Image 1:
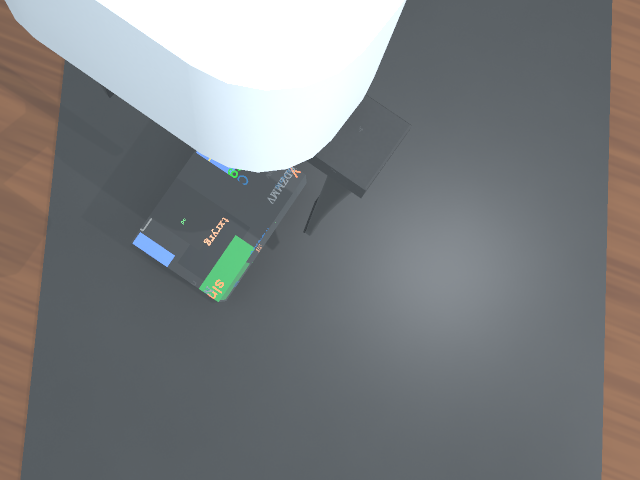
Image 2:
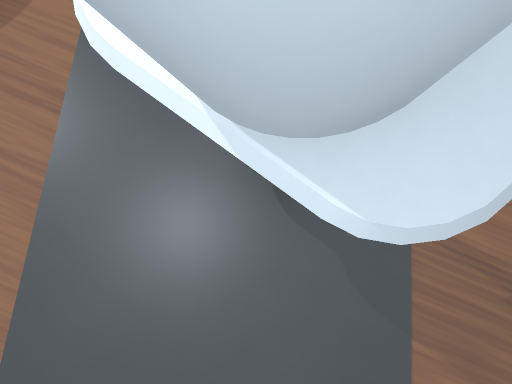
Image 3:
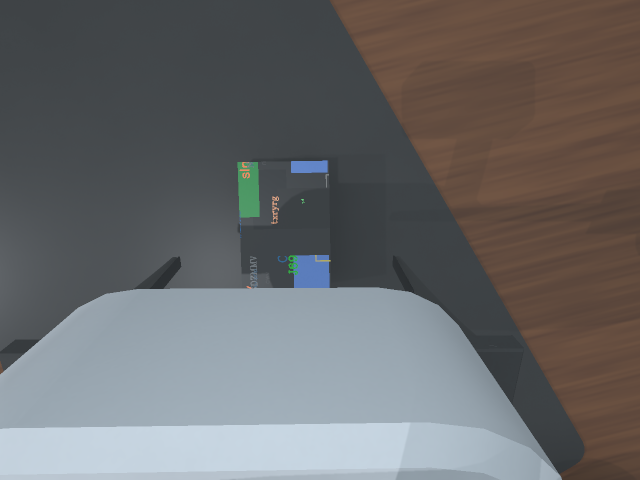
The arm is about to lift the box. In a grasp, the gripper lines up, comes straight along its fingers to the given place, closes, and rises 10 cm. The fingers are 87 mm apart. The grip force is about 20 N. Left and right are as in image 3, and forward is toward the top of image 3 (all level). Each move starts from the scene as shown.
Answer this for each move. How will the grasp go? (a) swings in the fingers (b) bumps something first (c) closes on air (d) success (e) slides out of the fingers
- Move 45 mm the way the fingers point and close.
d
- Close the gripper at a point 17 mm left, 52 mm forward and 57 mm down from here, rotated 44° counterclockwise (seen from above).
e
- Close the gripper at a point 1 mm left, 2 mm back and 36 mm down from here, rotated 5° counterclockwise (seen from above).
c
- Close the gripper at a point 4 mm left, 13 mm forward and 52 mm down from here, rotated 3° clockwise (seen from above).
d
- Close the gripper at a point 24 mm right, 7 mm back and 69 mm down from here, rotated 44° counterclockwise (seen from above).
b
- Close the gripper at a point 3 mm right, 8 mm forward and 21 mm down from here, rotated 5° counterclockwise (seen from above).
c
